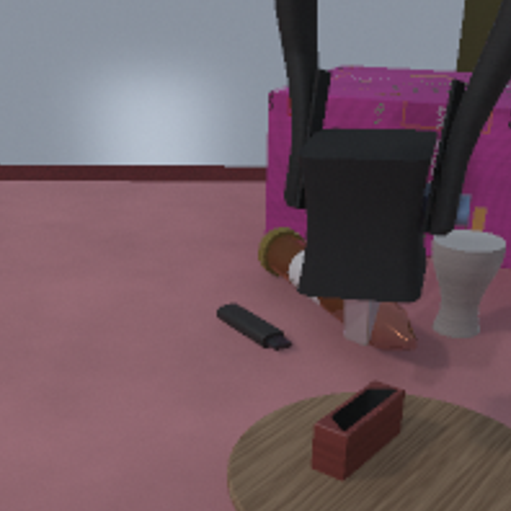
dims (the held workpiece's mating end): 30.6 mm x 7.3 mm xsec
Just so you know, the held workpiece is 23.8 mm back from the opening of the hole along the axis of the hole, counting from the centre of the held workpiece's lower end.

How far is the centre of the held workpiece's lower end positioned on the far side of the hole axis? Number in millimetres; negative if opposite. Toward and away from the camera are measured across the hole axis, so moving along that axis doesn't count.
+5.8
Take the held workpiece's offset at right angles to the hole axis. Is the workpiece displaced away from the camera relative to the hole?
Yes
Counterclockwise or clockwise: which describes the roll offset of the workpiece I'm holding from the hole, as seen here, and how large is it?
Counterclockwise, 23°.
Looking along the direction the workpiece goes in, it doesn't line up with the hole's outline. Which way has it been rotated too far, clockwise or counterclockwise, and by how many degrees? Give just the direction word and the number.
counterclockwise 23
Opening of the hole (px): (361, 405)
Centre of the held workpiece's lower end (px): (361, 323)
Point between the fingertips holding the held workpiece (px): (362, 220)
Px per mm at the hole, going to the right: 3.4
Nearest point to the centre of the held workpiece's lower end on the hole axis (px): (368, 331)
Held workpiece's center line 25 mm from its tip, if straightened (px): (369, 238)
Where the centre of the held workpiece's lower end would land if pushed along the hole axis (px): (355, 395)
